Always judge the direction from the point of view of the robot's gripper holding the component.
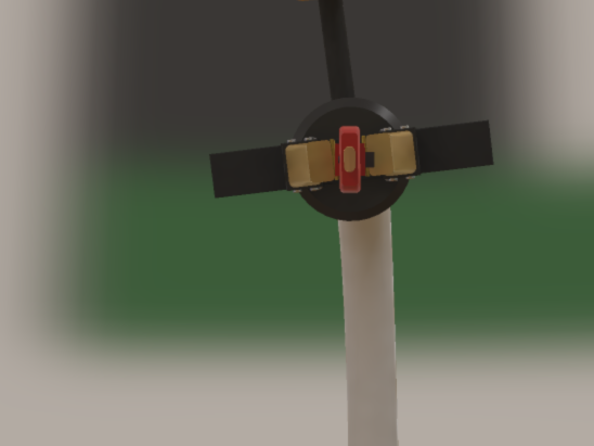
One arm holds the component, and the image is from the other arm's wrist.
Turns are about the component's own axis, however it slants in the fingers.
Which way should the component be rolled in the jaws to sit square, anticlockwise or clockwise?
Clockwise
